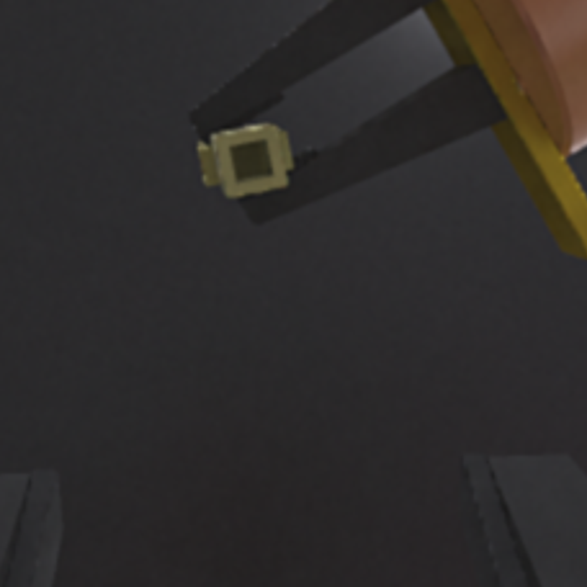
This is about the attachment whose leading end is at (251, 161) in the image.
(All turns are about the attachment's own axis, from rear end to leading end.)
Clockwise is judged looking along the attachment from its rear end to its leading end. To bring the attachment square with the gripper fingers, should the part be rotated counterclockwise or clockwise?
clockwise
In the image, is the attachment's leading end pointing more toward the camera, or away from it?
toward
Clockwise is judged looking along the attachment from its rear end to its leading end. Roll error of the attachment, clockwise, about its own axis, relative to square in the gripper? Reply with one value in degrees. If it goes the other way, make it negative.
-19.4
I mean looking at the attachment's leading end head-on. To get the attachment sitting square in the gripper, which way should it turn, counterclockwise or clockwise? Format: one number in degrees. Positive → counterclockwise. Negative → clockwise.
+19.4
